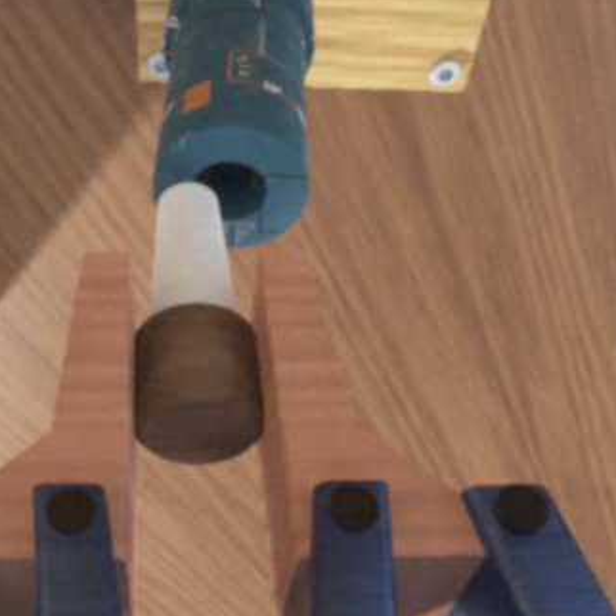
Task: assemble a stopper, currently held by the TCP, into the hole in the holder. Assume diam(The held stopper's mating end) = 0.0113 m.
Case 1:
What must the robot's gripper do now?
Swing the stopper's tail end 6 degrees left, pivoting on its leading end. Shift the stopper 6 mm right. Then push it straight in.
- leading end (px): [187, 205]
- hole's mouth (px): [229, 191]
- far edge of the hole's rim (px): [226, 219]
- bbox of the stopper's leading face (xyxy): [158, 182, 217, 227]
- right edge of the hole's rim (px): [267, 194]
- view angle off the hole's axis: 40 degrees
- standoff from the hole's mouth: 4 mm
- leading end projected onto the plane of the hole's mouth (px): [189, 190]
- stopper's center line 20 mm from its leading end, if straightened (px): [177, 303]
